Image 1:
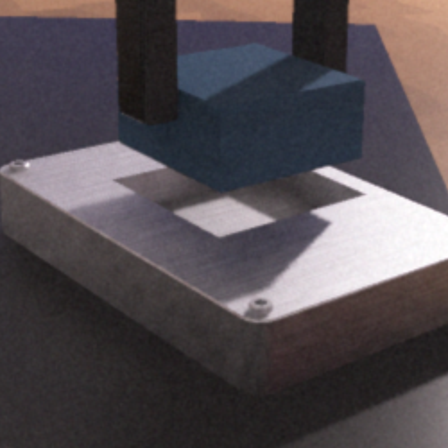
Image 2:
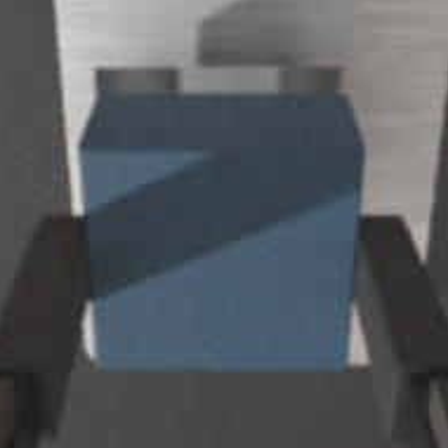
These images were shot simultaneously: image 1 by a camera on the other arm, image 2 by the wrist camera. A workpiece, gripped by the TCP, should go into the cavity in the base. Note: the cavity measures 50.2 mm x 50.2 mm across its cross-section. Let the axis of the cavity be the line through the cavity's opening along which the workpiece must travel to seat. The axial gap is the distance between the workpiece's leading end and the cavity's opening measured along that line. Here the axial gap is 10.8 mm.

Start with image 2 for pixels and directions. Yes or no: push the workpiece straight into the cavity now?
Yes. It's lined up and straight, so slide it straight in.
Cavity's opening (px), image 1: (239, 187)
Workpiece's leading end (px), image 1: (239, 151)
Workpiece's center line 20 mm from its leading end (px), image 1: (240, 80)
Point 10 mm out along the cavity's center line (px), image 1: (239, 152)
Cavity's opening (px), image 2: (218, 175)
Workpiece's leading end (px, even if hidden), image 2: (222, 198)
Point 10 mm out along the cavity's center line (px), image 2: (218, 201)
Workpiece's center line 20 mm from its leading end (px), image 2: (221, 260)
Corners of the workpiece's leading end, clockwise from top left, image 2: (101, 94), (343, 95), (329, 291), (115, 289)
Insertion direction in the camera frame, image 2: [0.00, -0.38, 0.92]
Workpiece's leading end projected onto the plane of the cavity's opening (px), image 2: (222, 171)
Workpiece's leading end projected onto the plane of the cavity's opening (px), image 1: (239, 189)
